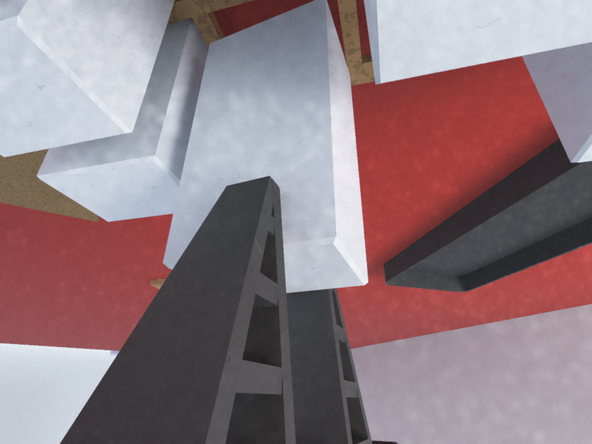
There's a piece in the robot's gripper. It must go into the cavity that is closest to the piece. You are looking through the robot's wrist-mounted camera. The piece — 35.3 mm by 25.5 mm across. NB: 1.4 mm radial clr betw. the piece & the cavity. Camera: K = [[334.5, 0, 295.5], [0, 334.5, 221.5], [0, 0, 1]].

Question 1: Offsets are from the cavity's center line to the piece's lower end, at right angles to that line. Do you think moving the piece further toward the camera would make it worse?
Yes
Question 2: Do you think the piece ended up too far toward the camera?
Yes
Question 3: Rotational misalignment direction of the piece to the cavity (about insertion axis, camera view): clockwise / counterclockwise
counterclockwise
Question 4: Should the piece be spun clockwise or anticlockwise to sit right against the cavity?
clockwise
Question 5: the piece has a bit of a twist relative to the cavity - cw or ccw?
ccw
